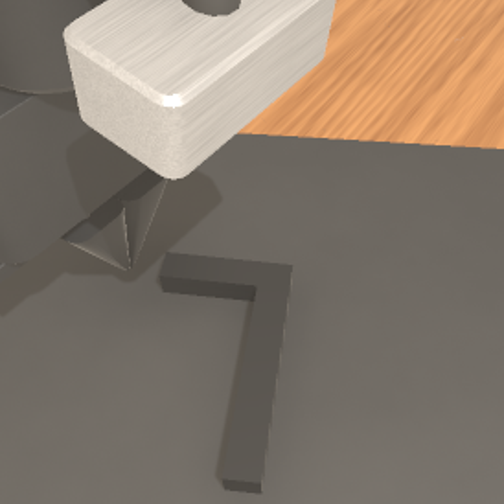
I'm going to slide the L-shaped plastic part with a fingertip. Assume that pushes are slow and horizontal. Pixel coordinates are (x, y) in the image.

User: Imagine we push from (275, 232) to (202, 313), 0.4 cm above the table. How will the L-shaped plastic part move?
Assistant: It slides, and turns counterclockwise by about 20° (seen from above).
